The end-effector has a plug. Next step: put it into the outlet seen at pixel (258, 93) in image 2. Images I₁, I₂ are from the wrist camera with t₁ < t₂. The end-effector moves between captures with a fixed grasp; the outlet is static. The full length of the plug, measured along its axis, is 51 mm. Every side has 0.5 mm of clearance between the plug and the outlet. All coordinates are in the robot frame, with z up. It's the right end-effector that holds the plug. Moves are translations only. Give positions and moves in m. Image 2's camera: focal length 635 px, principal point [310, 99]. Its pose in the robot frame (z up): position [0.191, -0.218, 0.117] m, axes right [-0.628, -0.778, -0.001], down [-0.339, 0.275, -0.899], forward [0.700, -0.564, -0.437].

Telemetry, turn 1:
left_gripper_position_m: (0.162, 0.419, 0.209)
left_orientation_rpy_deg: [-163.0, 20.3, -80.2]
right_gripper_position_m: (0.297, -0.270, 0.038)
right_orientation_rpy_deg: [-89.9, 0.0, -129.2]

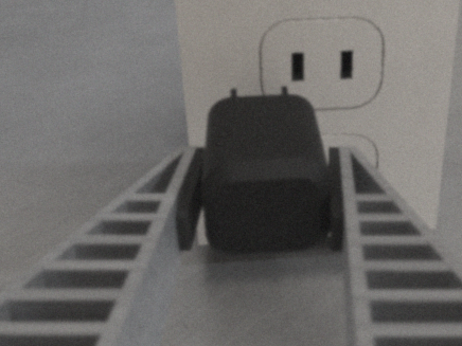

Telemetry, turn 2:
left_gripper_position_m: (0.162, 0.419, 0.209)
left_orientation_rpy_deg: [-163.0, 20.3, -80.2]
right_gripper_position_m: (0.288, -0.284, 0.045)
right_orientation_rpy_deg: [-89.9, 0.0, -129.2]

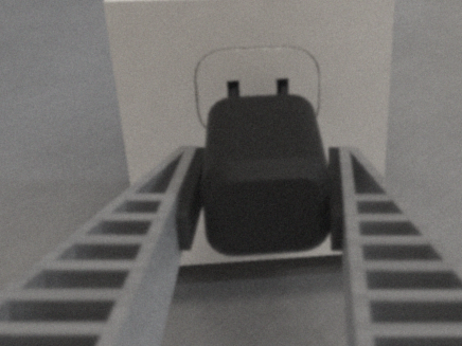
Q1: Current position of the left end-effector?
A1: (0.162, 0.419, 0.209)
